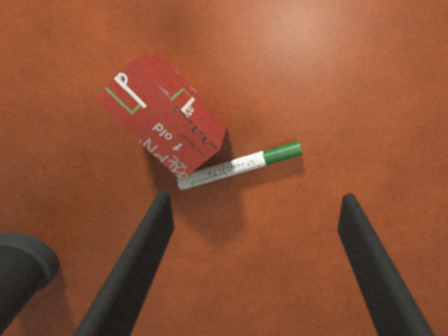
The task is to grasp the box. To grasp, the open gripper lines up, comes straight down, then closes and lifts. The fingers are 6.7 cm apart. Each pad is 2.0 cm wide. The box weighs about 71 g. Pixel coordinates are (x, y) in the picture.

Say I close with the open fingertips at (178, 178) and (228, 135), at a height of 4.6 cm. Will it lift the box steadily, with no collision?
Yes
